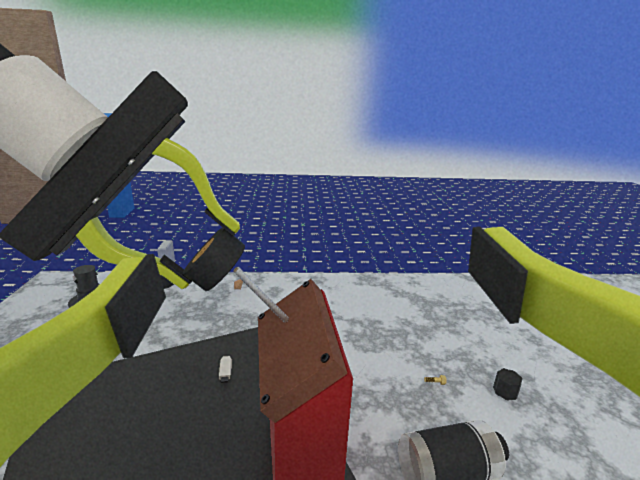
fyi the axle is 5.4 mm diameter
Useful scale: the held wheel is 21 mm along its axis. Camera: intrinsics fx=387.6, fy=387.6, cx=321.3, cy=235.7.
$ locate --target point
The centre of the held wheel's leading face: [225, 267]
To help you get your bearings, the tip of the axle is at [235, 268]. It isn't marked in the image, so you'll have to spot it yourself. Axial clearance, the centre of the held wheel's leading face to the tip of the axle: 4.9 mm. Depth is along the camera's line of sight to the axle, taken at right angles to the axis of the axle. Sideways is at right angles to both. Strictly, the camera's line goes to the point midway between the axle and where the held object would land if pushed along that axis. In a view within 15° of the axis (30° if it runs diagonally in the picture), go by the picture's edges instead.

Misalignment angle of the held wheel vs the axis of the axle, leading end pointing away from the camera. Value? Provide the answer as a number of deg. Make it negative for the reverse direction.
-8
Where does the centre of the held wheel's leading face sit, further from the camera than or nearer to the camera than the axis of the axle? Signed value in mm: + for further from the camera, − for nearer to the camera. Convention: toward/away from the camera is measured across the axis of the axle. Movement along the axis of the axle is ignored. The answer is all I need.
3.3
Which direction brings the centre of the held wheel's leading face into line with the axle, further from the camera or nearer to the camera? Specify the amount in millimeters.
Nearer, 3.3 mm
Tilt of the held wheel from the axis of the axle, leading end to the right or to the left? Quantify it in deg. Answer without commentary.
Right, 6°
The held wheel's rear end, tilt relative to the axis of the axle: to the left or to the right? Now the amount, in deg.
Left, 6°
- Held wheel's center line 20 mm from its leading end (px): [204, 250]
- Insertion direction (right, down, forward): [0.57, 0.71, 0.41]
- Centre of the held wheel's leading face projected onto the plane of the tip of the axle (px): [230, 272]
